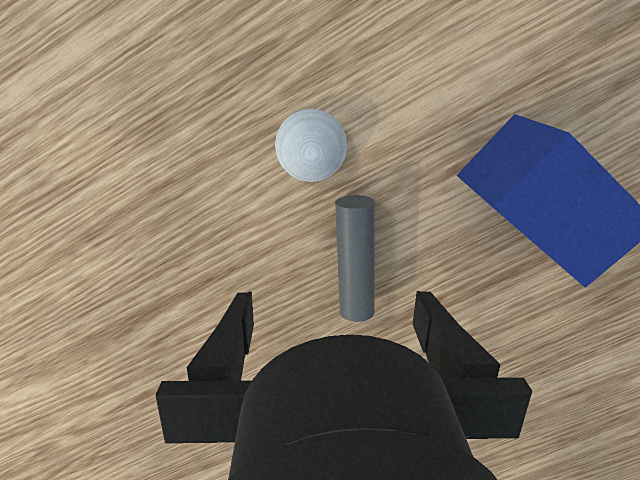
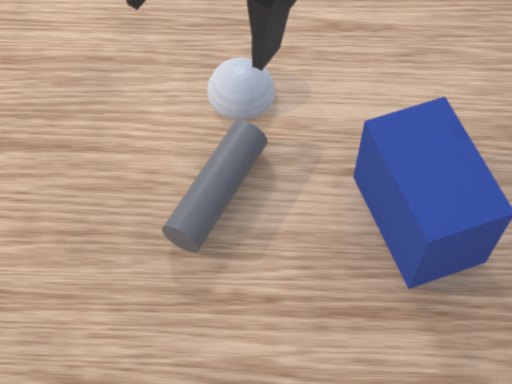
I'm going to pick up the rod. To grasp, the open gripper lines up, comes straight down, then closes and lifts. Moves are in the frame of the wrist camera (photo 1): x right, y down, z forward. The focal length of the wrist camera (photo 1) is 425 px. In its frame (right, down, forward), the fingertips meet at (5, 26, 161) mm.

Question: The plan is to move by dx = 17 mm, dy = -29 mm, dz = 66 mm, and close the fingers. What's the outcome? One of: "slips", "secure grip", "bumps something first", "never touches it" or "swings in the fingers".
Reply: never touches it

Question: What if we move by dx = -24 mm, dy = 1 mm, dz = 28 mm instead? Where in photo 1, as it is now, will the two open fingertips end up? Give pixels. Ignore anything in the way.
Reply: (209, 300) and (347, 299)

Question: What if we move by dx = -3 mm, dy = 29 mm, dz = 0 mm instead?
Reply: (245, 386) and (407, 384)
